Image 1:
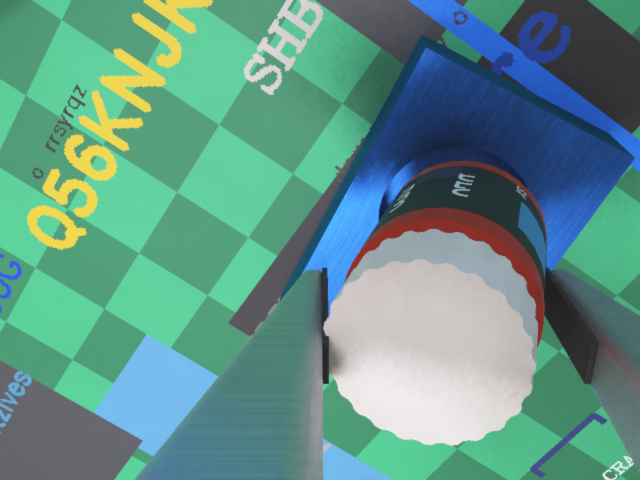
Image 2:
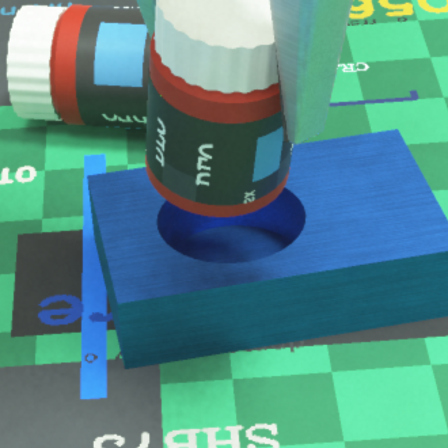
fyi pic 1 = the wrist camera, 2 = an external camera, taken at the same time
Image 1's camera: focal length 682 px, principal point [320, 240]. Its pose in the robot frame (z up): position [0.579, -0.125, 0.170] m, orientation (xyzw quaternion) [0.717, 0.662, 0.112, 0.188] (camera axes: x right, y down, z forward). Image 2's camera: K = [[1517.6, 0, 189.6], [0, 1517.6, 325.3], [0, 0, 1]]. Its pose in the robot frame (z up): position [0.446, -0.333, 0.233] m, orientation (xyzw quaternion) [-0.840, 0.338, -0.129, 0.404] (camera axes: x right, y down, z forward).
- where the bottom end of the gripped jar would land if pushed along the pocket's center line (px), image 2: [219, 221]
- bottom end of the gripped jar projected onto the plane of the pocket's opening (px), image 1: [458, 208]

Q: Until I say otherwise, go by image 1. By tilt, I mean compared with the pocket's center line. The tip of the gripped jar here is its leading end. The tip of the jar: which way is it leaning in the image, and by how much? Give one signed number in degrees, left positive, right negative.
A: -11.6°
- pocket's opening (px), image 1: [454, 220]
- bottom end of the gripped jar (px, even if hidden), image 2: [216, 170]

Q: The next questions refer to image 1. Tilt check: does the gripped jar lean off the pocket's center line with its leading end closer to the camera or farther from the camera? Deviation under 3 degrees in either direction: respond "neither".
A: farther

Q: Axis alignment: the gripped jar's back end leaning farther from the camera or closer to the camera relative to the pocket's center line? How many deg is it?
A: closer, 5.5 degrees
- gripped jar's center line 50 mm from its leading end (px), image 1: [424, 355]
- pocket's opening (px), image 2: [231, 217]
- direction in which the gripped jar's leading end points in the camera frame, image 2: [-0.05, 0.63, 0.78]
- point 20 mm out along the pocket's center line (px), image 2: [227, 147]
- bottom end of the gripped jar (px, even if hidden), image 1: [464, 233]
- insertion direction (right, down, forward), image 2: [0.06, 0.77, 0.64]
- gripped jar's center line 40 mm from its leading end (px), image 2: [229, 37]
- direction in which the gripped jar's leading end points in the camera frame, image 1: [0.31, -0.37, 0.88]

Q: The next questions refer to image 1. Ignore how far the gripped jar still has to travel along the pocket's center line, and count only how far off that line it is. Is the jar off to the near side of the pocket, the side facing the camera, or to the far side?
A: near

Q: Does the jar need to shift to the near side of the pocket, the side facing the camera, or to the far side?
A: far
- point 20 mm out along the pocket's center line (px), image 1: [463, 257]

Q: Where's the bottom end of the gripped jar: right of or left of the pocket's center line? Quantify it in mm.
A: right, 1.5 mm

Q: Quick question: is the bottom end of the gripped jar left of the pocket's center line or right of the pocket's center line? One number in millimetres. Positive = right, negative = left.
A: 1.5

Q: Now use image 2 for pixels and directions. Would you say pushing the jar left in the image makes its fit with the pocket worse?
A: Yes

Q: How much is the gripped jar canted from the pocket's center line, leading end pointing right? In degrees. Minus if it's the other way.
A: -6.0

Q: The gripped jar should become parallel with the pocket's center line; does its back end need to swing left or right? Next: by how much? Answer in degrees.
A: left, 6.0 degrees
